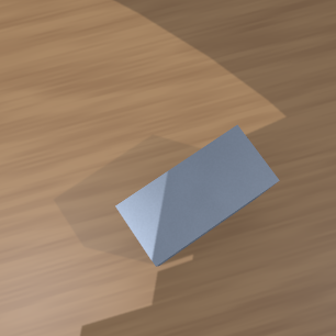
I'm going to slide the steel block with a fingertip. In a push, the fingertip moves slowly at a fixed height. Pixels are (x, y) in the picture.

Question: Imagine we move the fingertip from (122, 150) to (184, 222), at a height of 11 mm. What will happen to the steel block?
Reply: It slides, and turns counterclockwise by about 45° (seen from above).
